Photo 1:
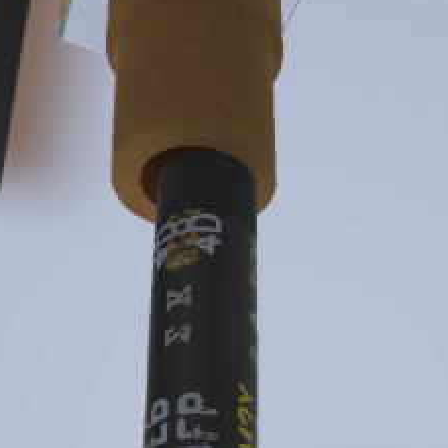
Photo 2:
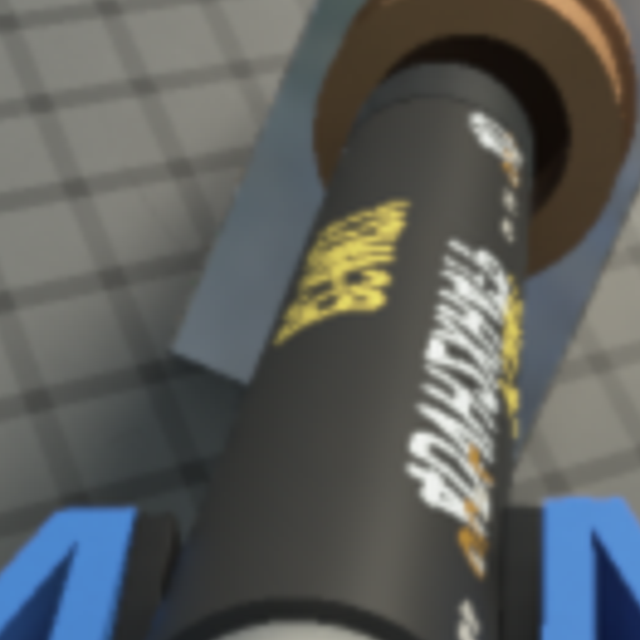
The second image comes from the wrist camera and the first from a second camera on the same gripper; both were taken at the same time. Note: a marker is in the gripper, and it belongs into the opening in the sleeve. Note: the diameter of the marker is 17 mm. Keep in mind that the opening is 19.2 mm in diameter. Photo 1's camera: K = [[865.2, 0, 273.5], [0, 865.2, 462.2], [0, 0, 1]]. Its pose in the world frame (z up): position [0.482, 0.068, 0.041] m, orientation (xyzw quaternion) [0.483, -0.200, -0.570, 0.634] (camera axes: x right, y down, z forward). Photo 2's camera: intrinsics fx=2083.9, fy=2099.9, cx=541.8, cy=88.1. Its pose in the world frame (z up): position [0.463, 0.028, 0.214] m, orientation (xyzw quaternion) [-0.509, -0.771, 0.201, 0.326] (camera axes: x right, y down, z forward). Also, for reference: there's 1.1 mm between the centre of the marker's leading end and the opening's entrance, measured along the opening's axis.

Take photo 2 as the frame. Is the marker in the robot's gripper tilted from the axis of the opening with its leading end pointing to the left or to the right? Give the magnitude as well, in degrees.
Left, 1 deg
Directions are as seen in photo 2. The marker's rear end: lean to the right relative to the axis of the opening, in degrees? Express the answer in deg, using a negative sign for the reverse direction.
+1
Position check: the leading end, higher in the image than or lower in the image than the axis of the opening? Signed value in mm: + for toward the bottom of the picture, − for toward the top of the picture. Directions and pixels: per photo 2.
+1
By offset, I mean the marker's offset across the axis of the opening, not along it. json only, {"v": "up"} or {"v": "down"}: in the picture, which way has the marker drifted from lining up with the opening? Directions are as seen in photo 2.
{"v": "down"}
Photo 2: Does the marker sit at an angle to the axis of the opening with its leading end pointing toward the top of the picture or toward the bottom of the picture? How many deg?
Up, 7 deg
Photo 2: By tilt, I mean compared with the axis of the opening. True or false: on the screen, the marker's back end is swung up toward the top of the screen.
False
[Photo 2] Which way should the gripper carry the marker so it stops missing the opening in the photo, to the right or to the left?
It should carry it to the right.
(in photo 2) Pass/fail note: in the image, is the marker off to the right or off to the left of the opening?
Off to the left
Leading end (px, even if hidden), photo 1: (207, 183)
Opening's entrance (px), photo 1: (194, 182)
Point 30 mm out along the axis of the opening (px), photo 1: (193, 334)
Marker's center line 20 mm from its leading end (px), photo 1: (204, 274)
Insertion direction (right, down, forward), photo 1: [-0.03, -0.94, 0.35]
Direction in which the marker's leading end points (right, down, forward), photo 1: [-0.01, -0.89, 0.46]
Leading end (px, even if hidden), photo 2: (441, 150)
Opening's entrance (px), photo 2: (467, 136)
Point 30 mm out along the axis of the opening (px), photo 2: (444, 188)
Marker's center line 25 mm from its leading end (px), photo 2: (422, 233)
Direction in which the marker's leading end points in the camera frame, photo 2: [0.01, -0.24, 0.97]
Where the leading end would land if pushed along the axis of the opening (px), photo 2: (442, 149)
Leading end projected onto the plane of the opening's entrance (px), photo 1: (207, 178)
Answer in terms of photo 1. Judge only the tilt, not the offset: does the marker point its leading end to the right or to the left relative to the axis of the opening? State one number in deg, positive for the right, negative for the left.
+1
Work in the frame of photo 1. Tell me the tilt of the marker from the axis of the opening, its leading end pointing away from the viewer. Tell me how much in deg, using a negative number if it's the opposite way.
+7
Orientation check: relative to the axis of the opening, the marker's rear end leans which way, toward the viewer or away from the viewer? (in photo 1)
Toward
